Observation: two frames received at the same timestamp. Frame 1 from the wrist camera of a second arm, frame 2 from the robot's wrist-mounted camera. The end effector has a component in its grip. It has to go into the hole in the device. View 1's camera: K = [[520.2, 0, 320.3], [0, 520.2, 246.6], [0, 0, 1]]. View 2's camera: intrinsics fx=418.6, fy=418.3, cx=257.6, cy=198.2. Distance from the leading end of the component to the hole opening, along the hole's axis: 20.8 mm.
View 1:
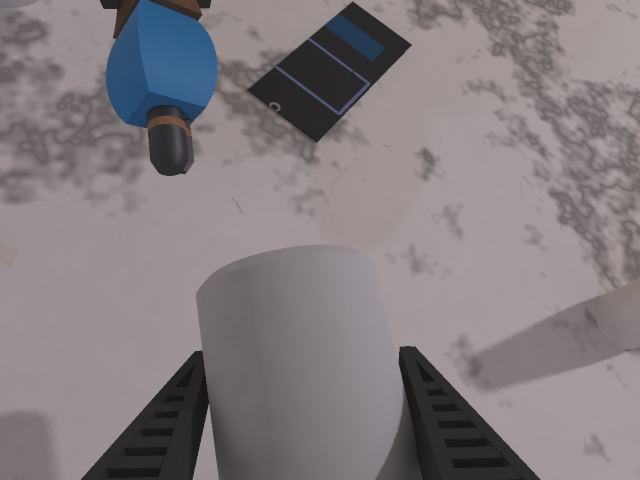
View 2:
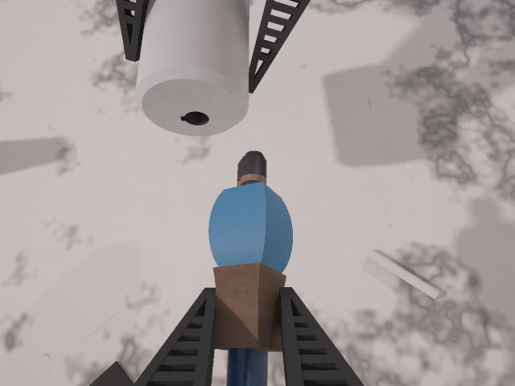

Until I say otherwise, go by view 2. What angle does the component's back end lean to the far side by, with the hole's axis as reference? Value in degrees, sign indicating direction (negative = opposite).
0
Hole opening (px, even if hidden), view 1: [277, 279]
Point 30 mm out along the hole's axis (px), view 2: [191, 201]
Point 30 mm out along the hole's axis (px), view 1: [255, 154]
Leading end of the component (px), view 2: [254, 154]
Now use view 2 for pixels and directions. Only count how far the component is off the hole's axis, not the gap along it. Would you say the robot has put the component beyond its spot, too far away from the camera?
No
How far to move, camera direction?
14 mm away from the camera.
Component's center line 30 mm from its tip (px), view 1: [158, 42]
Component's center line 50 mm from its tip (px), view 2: [249, 337]
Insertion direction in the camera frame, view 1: [0.19, 0.93, -0.30]
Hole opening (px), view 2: [196, 118]
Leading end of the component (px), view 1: [170, 170]
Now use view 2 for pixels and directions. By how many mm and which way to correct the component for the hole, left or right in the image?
18 mm left
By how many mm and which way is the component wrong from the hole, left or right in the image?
18 mm right
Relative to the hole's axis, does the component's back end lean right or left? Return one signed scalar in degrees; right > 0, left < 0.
-1
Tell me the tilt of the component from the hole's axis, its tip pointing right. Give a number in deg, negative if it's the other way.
1
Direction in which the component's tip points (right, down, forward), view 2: [0.02, -0.92, 0.39]
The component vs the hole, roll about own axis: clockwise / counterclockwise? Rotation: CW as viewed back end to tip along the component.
Counterclockwise
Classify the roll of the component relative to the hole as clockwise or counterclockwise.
Counterclockwise
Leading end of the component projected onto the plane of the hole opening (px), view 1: [182, 272]
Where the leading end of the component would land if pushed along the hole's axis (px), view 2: [254, 95]
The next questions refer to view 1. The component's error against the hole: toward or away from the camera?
Toward
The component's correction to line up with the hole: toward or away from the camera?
Away
